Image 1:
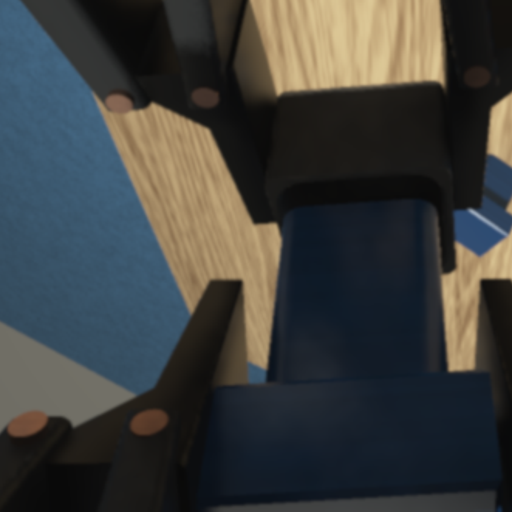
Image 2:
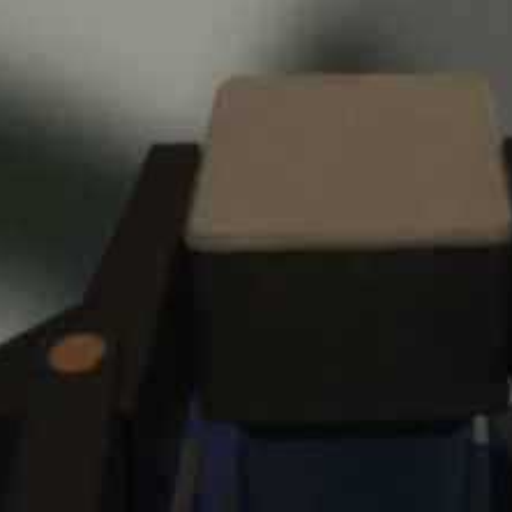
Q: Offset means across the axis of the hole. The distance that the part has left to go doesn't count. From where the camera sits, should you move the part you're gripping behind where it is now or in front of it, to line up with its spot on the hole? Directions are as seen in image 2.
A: Behind
